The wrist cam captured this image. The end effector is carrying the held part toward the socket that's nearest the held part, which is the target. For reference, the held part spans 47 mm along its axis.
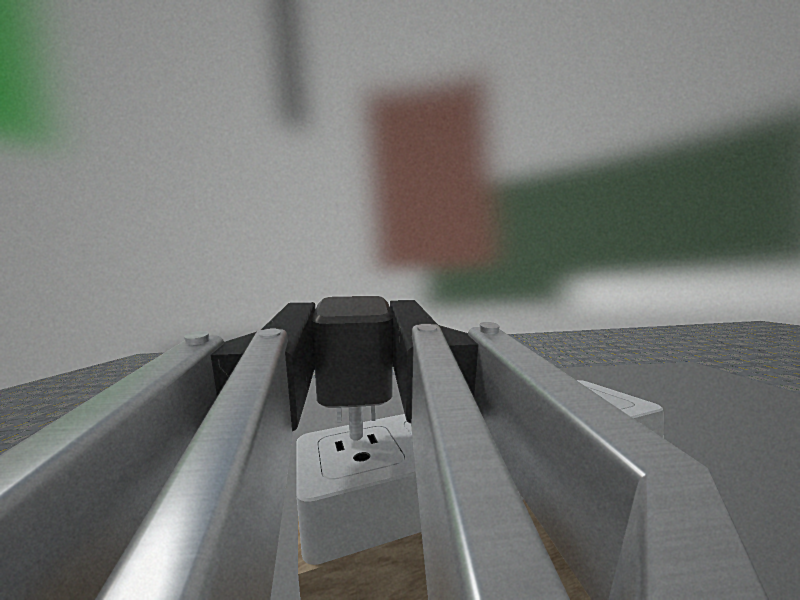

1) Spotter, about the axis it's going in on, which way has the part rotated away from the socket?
Clockwise

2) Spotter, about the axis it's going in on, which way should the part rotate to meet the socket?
Counterclockwise

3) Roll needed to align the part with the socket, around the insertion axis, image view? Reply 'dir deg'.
ccw 11

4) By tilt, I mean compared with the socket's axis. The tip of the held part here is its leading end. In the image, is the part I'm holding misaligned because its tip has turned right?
No

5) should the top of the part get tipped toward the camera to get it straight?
no

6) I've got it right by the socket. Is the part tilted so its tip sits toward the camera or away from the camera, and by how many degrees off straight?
Tip away from the camera, 12°

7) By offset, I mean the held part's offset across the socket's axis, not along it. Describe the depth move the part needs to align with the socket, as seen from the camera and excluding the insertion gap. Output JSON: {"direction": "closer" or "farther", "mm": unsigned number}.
{"direction": "closer", "mm": 1}

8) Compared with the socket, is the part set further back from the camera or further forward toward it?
Further back
